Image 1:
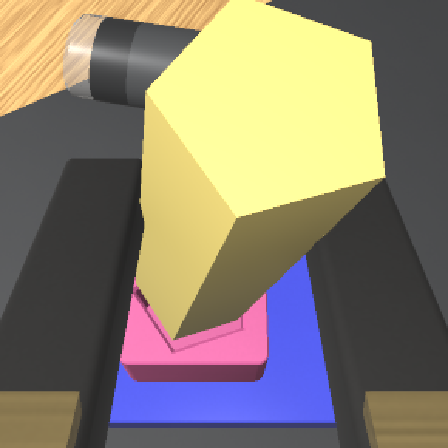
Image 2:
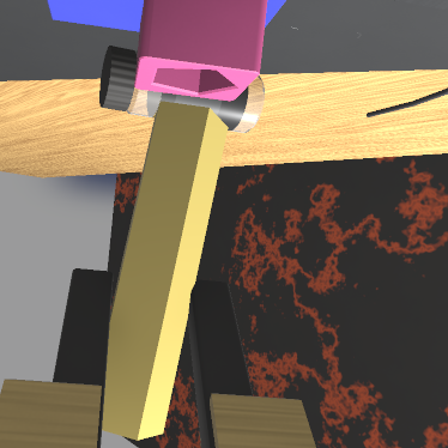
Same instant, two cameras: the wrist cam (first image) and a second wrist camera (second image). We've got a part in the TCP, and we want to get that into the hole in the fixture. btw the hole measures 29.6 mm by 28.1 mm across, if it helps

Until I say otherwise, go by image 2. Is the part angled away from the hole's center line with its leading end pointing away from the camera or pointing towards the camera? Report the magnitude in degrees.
7° away
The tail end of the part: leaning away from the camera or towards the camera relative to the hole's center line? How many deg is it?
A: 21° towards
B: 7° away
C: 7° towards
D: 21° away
C
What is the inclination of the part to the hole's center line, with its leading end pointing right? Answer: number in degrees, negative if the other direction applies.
6
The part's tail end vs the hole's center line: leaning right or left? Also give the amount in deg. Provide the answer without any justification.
6° left
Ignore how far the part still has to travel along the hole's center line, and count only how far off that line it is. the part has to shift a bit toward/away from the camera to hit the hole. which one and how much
away, 2 mm
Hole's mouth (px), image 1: (194, 291)
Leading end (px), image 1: (192, 284)
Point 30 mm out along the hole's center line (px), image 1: (189, 251)
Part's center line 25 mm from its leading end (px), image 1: (202, 262)
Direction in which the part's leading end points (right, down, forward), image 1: [-0.13, 0.43, 0.89]
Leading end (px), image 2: (189, 117)
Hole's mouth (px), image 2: (191, 81)
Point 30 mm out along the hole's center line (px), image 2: (182, 169)
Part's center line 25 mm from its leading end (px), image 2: (173, 188)
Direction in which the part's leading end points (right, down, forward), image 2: [0.21, -0.97, 0.09]
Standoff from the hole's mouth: 13 mm
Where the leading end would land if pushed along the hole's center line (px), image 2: (193, 80)
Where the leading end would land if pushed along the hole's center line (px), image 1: (194, 299)
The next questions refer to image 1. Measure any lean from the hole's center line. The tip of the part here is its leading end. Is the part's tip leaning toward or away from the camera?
It's leaning away from the camera.
